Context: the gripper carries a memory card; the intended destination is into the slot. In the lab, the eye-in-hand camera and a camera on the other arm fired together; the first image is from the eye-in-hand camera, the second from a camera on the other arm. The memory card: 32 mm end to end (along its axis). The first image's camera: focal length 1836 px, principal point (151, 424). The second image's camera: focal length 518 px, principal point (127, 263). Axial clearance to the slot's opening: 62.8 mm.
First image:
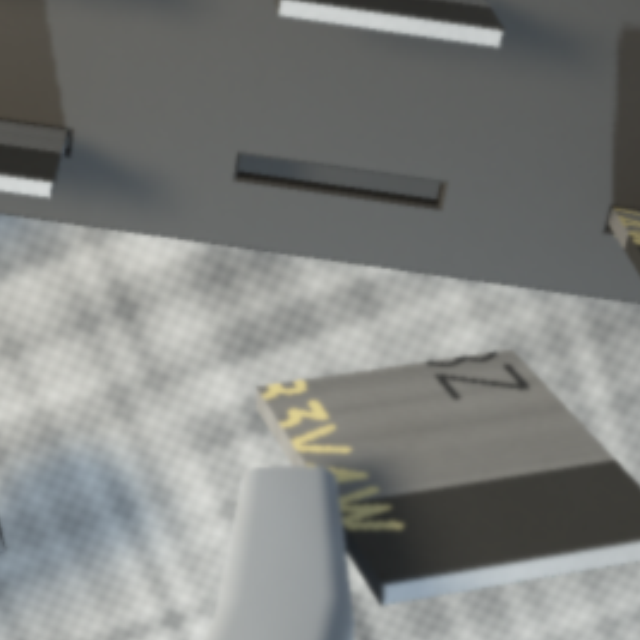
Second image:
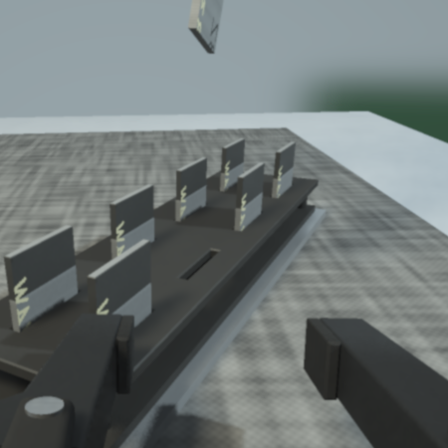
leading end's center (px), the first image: (384, 377)
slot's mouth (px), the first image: (340, 181)
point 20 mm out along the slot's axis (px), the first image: (351, 234)
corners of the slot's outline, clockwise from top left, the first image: (240, 155), (443, 184), (439, 206), (237, 177)
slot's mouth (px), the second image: (199, 263)
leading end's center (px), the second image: (202, 42)
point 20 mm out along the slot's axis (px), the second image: (201, 200)
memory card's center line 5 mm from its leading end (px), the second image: (205, 22)
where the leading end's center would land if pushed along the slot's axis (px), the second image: (196, 262)
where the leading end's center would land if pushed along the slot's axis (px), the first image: (342, 171)
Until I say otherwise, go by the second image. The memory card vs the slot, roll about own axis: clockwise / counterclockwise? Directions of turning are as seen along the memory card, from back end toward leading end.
counterclockwise
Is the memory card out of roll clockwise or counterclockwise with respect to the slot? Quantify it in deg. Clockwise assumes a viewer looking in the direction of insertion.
10° counterclockwise
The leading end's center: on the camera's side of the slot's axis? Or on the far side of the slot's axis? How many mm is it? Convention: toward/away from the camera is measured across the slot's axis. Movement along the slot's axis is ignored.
0 mm
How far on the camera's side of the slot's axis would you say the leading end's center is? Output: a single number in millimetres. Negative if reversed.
0
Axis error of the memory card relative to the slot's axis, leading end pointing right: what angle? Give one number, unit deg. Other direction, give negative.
-8
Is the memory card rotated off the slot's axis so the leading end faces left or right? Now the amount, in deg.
8° left
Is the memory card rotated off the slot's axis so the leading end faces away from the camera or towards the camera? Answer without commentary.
towards
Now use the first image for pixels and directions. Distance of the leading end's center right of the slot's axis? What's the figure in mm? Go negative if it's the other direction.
0
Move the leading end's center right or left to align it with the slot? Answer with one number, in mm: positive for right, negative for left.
0
